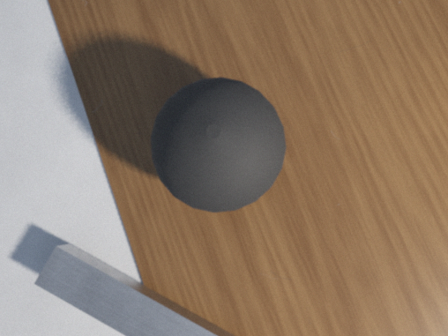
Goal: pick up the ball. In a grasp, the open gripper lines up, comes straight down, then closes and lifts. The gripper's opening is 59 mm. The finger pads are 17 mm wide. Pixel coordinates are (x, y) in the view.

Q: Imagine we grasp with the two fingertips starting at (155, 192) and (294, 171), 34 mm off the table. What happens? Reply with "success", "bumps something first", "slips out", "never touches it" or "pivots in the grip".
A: success
